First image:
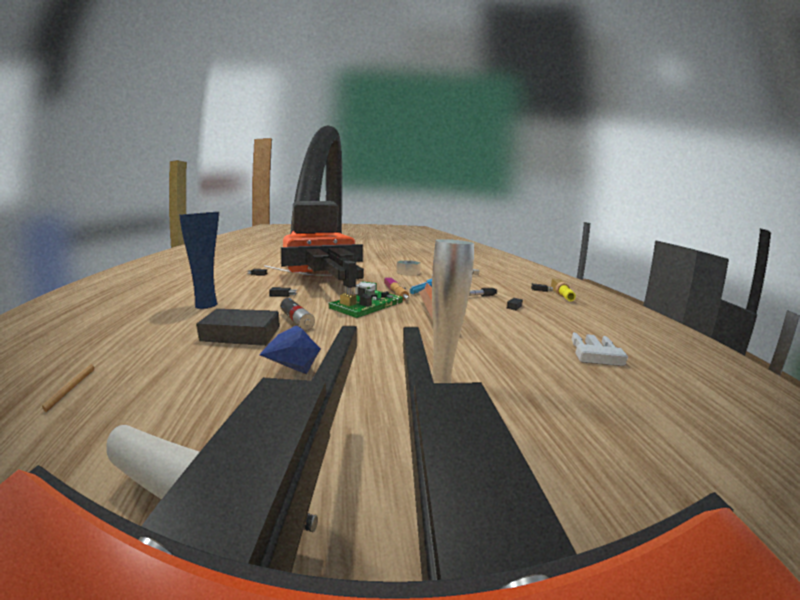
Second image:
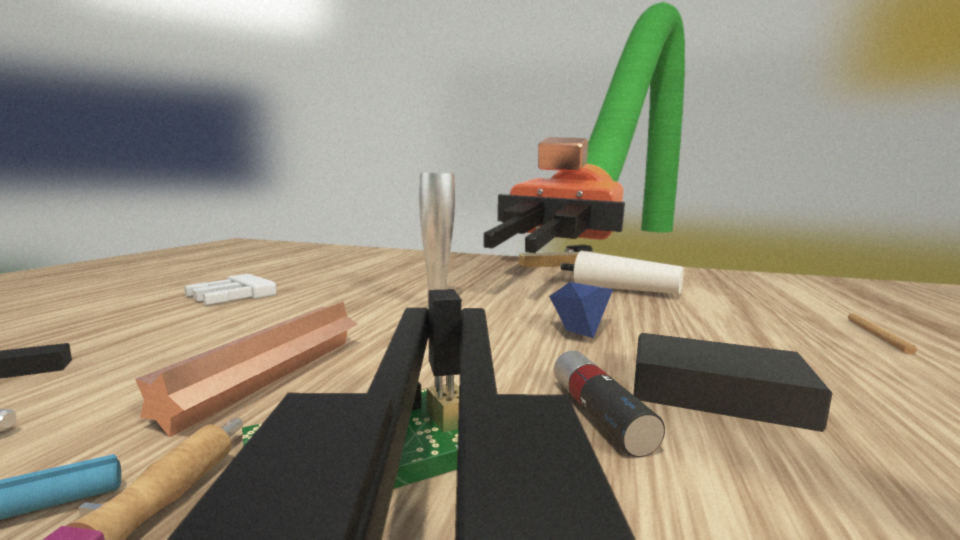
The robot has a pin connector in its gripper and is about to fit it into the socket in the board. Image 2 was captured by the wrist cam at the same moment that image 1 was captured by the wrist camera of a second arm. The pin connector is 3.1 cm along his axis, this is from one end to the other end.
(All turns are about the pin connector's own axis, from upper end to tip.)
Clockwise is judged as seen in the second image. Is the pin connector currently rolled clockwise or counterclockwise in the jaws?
Counterclockwise
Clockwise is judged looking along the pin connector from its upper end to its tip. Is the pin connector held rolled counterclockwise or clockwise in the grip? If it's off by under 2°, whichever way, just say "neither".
Counterclockwise
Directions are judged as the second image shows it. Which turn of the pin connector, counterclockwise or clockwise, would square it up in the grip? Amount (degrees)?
Clockwise, 11.5°
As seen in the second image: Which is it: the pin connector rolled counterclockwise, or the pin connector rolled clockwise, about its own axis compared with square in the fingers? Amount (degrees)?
Counterclockwise, 11.5°
